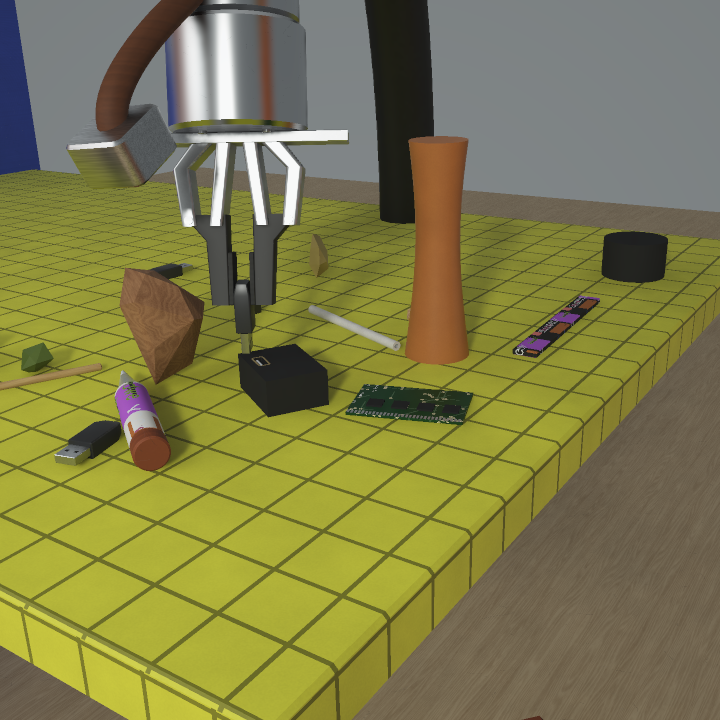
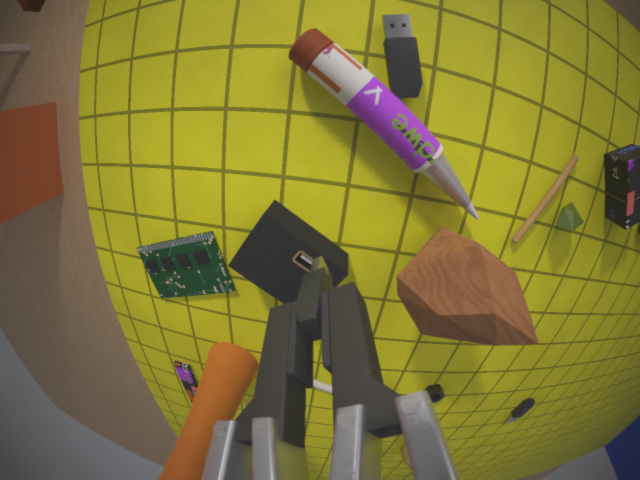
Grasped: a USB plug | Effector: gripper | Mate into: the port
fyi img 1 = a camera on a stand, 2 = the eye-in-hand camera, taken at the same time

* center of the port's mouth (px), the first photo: [260, 361]
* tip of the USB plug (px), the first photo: [247, 350]
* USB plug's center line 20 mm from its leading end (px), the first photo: [245, 316]
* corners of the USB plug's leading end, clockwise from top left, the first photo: [245, 346], [253, 346], [249, 353], [241, 353]
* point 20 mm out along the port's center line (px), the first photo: [258, 327]
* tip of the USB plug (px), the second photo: [322, 268]
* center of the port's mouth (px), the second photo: [308, 263]
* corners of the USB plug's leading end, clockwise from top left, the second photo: [312, 259], [321, 255], [332, 277], [323, 280]
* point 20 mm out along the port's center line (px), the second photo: [302, 288]
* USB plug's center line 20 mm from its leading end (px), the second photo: [318, 295]
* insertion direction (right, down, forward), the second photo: [0.09, -0.43, 0.90]
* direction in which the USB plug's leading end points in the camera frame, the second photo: [0.09, -0.43, 0.90]
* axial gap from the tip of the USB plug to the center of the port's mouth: 6.2 mm
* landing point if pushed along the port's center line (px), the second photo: [323, 261]
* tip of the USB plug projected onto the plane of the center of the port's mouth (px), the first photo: [248, 360]

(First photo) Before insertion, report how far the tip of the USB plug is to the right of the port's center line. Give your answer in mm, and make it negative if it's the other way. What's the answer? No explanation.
-6.9

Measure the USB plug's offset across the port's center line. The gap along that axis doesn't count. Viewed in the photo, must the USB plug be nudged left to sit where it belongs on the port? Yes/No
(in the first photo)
No

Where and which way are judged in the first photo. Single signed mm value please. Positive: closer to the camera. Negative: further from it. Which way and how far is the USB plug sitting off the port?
-2.9

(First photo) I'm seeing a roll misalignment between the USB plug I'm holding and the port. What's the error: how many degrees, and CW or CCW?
27° CW

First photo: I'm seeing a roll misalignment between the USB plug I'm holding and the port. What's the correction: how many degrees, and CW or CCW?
27° CCW

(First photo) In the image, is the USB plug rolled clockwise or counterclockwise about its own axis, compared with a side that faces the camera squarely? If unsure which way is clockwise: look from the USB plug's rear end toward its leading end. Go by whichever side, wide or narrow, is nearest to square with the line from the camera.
clockwise

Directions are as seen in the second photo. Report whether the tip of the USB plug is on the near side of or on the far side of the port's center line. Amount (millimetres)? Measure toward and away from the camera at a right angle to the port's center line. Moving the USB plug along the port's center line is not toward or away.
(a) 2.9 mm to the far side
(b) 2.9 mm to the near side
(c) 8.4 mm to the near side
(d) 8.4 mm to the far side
b

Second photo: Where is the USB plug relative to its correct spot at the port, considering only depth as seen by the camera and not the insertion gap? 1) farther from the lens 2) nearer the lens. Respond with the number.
2
